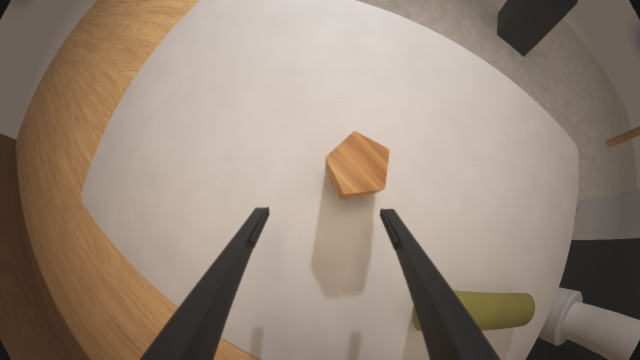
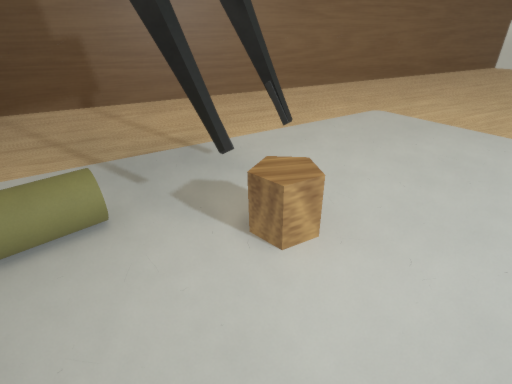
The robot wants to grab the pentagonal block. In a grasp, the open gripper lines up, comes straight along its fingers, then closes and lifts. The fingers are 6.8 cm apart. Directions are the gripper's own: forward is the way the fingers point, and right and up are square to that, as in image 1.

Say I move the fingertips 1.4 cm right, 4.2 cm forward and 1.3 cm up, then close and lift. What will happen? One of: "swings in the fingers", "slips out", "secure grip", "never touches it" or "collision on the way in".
secure grip

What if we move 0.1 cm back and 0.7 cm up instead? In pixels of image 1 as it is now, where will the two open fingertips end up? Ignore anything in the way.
(268, 200) and (381, 201)

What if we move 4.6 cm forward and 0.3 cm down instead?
(282, 186) and (367, 187)
